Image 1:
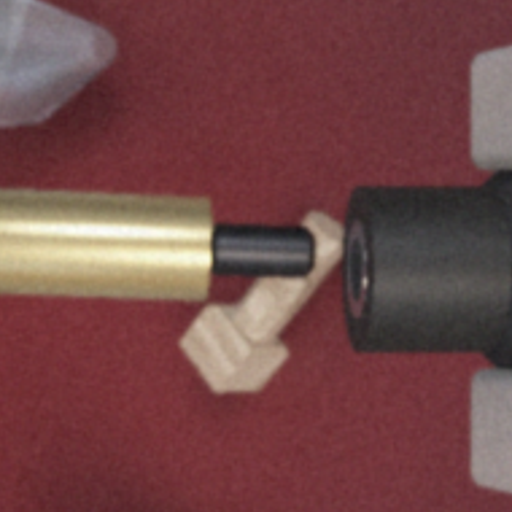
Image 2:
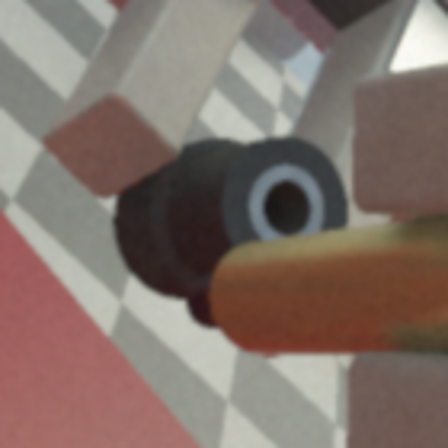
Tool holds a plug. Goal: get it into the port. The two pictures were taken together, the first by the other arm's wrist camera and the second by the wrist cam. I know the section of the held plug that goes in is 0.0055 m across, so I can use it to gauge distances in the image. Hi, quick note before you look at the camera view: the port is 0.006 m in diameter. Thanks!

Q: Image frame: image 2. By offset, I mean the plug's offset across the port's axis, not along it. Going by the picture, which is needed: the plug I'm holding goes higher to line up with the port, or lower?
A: higher
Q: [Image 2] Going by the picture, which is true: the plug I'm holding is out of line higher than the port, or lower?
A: lower
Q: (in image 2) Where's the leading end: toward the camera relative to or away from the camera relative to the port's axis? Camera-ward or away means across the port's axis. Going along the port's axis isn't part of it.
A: toward
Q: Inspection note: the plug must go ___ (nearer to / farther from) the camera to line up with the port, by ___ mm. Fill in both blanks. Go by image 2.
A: Farther from, 11.7 mm
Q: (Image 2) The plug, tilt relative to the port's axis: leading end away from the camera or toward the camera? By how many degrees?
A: away, 2.1 deg
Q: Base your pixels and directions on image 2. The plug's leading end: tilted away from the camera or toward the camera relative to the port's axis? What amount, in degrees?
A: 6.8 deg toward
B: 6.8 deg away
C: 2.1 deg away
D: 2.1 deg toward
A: C
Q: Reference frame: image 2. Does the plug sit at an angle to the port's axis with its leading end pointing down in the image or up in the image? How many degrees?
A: down, 0.8 deg
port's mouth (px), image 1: [356, 269]
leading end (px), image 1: [313, 252]
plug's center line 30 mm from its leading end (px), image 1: [21, 242]
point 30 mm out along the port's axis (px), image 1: [27, 269]
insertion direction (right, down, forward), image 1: [1.00, 0.00, 0.06]
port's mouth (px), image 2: [286, 207]
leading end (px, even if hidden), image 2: [206, 302]
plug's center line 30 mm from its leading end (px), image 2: [376, 289]
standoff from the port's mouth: 1.7 mm
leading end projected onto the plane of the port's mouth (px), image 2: [198, 302]
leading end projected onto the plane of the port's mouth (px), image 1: [329, 252]
